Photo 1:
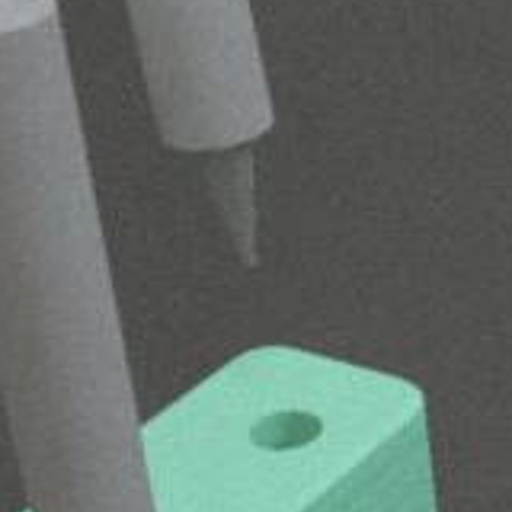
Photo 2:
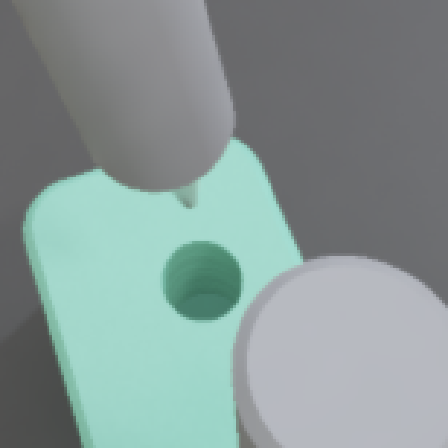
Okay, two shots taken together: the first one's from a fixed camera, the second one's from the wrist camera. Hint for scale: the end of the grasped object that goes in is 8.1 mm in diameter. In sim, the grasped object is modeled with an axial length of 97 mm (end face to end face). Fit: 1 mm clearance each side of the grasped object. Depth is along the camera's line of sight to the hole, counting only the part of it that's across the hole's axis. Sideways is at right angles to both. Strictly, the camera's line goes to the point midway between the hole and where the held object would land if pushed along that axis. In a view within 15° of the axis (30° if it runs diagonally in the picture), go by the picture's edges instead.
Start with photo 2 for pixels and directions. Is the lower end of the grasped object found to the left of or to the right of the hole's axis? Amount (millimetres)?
left, 0.2 mm
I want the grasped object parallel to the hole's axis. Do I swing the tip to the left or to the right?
left
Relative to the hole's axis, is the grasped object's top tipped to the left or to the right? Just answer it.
left
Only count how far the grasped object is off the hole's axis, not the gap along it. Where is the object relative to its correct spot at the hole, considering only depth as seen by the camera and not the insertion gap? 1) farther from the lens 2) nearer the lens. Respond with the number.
2
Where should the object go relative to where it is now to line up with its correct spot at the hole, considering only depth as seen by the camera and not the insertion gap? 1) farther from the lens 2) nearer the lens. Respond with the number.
1
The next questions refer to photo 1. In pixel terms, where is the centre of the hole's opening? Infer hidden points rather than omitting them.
[285, 430]
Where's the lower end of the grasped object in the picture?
[249, 264]
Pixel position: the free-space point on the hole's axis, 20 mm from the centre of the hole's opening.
[266, 308]
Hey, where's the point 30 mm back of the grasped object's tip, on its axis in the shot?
[200, 55]
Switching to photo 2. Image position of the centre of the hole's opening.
[202, 280]
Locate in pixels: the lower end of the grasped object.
[190, 201]
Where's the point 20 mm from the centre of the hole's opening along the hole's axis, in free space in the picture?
[194, 216]
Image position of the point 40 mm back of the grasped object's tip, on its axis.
[116, 13]
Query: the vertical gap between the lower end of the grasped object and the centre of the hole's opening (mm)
27.6 mm
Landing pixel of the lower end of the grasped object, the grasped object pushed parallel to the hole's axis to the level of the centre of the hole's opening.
[202, 292]
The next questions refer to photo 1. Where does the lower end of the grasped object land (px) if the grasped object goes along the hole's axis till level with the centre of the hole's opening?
[276, 434]
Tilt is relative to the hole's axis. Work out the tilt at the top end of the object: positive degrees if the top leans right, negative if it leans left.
-4°
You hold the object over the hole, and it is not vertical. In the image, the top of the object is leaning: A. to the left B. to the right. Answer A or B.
A
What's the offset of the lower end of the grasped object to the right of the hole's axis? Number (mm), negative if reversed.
-1.4
